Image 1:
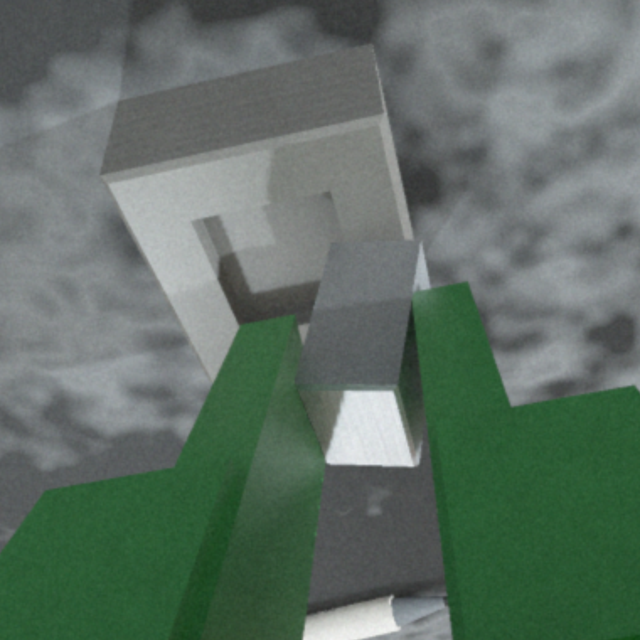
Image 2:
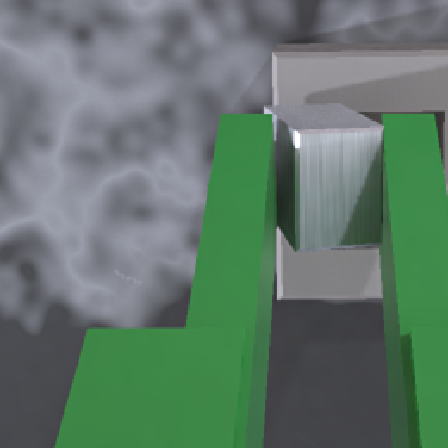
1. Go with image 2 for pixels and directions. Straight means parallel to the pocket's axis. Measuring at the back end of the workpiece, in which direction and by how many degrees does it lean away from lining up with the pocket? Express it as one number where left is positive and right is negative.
-14°
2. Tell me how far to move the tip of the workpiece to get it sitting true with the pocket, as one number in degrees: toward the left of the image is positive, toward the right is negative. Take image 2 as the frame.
-14°
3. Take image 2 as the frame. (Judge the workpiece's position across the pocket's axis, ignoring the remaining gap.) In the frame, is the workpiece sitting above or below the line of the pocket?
Above
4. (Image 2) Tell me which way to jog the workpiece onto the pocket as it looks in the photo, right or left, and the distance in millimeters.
Right, 16 millimeters
